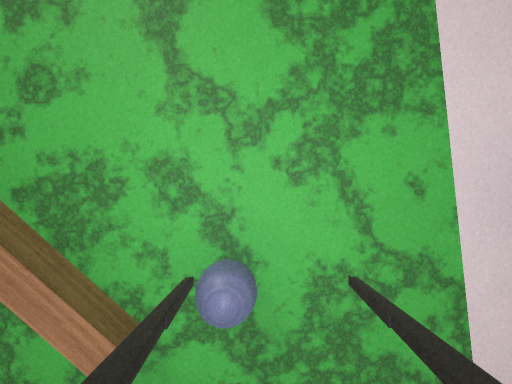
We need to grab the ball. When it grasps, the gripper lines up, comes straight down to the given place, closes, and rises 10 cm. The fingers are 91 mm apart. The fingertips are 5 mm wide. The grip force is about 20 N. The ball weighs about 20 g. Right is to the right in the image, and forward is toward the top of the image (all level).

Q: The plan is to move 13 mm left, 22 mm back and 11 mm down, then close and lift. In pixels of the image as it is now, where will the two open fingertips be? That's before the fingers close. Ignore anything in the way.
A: [179, 305] and [319, 304]

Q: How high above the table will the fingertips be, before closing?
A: 21 mm

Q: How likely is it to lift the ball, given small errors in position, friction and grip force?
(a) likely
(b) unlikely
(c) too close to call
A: c

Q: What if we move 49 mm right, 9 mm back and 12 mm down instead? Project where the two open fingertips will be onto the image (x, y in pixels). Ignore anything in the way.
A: [274, 284] and [413, 284]

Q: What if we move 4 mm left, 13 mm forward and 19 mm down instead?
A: [196, 248] and [329, 248]

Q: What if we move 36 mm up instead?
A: [166, 324] and [390, 323]
